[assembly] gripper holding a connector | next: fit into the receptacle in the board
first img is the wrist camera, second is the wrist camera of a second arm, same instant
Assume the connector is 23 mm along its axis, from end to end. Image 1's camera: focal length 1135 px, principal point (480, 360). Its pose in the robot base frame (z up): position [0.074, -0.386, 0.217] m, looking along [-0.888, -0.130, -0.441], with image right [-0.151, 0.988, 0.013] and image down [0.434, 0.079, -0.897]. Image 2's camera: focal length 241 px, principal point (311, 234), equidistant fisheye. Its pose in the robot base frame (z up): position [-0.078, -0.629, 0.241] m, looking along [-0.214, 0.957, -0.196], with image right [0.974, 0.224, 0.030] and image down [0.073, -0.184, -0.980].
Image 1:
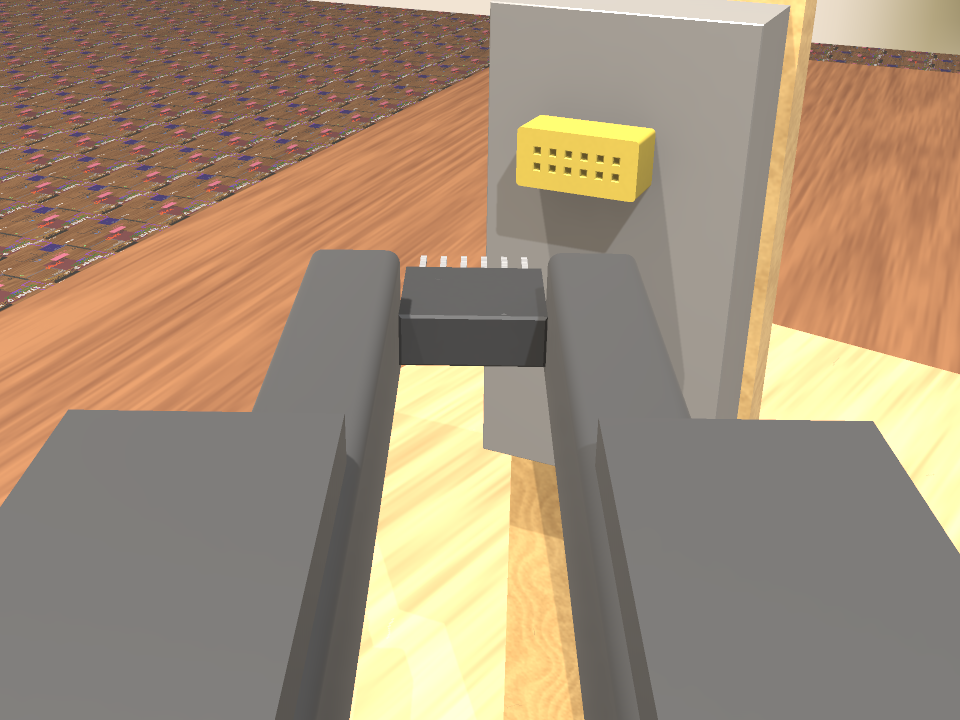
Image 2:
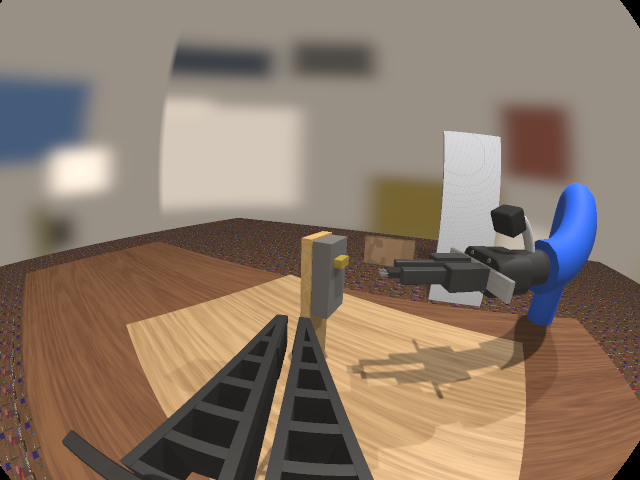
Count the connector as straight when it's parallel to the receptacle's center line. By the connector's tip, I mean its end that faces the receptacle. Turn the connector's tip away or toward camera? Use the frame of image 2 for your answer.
away
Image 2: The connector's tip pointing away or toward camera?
toward
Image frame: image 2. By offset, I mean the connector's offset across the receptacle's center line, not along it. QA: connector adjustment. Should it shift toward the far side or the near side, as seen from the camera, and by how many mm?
Near side, 1 mm
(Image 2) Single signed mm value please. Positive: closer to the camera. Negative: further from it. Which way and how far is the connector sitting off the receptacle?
-1
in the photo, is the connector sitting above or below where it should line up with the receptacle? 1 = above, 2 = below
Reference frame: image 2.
2
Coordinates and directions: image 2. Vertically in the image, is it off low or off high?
Low
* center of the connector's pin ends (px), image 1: (473, 268)
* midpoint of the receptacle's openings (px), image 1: (575, 164)
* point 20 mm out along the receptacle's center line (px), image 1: (525, 201)
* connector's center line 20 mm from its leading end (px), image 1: (472, 332)
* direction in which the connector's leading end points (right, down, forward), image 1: [0.00, -0.43, 0.90]
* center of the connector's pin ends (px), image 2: (379, 272)
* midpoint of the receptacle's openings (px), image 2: (345, 262)
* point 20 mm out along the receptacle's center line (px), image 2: (364, 265)
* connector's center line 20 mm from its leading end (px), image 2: (399, 272)
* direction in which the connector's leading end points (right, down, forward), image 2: [-1.00, -0.03, 0.07]
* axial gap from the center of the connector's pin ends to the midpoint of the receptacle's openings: 36 mm
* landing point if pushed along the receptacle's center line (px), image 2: (345, 266)
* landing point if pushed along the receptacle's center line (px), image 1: (572, 190)
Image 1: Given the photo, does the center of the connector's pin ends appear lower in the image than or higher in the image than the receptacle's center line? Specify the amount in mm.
lower, 4 mm
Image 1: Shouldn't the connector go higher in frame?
Yes
